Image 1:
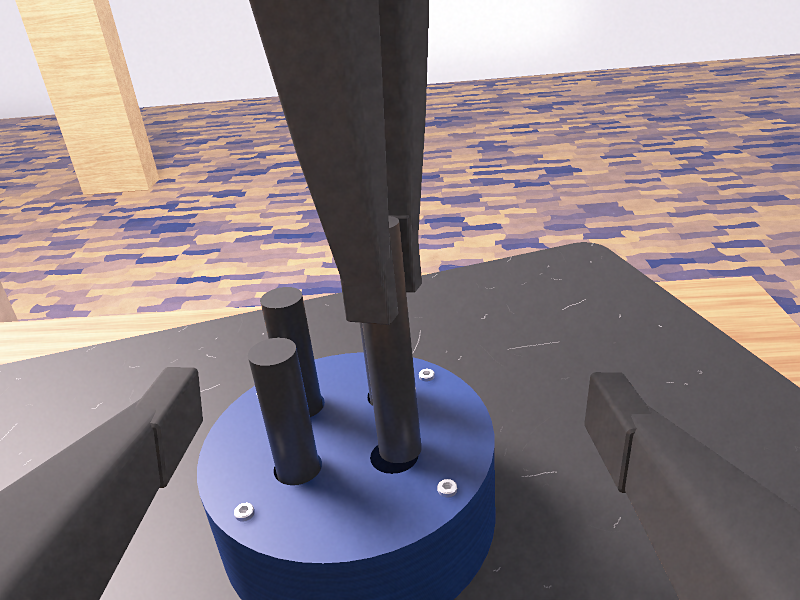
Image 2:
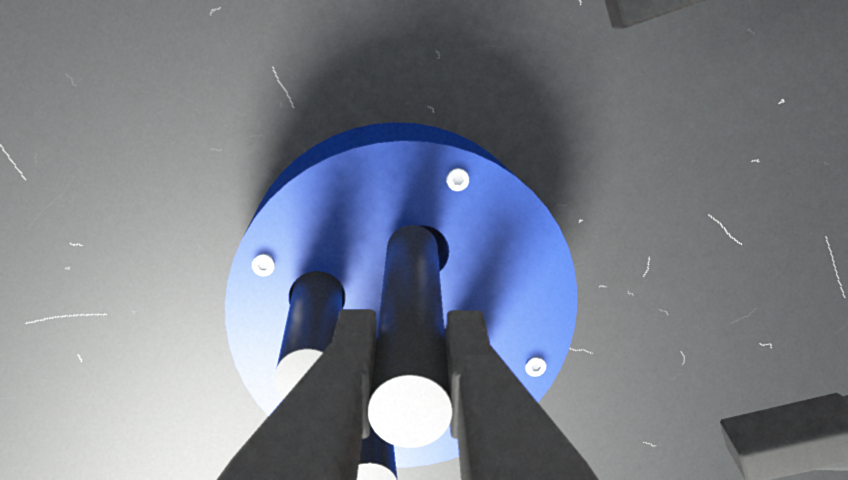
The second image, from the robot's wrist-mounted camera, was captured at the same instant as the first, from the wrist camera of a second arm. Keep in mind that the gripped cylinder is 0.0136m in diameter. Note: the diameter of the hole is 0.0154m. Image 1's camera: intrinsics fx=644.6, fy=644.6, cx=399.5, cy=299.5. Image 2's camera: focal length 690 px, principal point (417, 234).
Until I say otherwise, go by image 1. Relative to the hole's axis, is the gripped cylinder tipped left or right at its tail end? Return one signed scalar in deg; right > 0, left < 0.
0
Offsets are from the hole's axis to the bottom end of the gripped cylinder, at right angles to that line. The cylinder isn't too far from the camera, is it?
Yes, it is.
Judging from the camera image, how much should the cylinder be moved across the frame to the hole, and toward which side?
2.2 mm toward the left
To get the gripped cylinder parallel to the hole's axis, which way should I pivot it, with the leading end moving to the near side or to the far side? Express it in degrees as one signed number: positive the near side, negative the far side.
-6
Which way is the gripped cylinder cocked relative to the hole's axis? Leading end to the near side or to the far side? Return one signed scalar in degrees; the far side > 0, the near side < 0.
-6
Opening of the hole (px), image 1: (394, 455)
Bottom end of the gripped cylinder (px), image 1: (400, 449)
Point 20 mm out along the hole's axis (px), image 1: (388, 406)
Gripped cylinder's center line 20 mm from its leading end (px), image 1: (394, 396)
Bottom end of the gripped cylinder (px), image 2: (412, 249)
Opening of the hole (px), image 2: (420, 252)
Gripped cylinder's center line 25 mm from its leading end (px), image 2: (411, 287)
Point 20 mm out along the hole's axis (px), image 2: (429, 278)
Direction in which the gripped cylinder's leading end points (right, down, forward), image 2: [0.00, -0.33, 0.94]
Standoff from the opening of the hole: 0.8 mm
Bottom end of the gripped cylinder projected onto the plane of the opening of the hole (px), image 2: (411, 248)
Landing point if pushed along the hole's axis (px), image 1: (400, 451)
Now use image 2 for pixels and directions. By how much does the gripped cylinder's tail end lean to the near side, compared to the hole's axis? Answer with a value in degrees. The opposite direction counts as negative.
-1
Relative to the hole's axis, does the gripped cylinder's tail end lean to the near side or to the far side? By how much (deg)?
Far side, 1°
